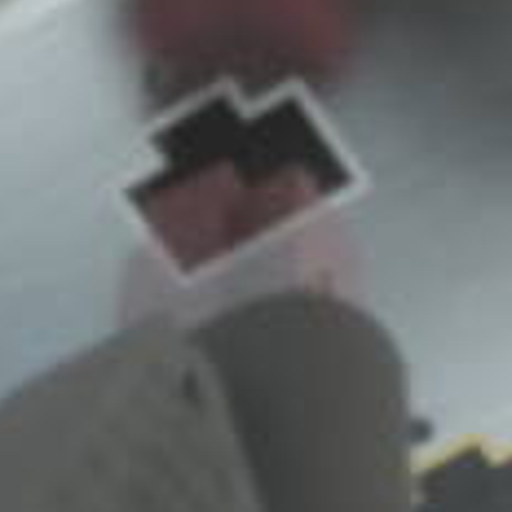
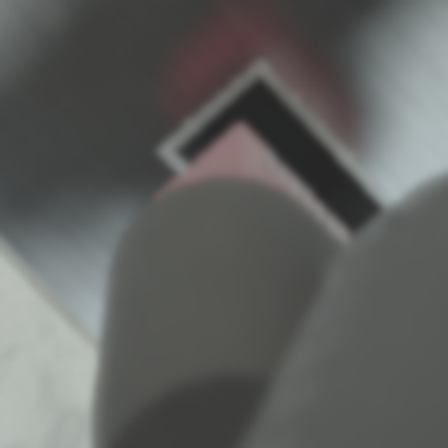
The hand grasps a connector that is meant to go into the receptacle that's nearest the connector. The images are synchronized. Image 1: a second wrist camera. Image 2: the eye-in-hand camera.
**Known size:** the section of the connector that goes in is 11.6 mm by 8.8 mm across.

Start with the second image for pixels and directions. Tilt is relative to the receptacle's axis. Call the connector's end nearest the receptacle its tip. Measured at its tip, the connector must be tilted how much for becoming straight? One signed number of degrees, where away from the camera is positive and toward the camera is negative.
+1.5°

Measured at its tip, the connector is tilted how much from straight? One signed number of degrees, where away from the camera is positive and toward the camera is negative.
-1.5°

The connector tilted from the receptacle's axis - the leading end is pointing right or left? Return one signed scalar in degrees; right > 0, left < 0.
-1.3

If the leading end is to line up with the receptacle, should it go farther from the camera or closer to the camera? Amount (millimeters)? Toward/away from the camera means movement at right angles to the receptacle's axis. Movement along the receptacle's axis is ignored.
0.0 mm
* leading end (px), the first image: x=241, y=251
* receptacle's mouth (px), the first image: x=238, y=186
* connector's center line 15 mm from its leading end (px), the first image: x=235, y=408
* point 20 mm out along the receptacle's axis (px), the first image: x=240, y=376
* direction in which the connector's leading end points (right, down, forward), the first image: [0.02, -0.64, 0.77]
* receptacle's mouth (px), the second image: x=283, y=184
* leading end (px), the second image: x=266, y=231
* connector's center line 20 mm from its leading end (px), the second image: x=277, y=372
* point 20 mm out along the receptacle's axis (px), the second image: x=287, y=296
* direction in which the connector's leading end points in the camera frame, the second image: [0.08, -0.33, 0.94]
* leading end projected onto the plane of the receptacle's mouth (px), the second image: x=266, y=184
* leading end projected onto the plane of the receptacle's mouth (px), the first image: x=240, y=170

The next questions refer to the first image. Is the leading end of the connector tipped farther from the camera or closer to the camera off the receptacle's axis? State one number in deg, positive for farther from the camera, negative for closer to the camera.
-1.1
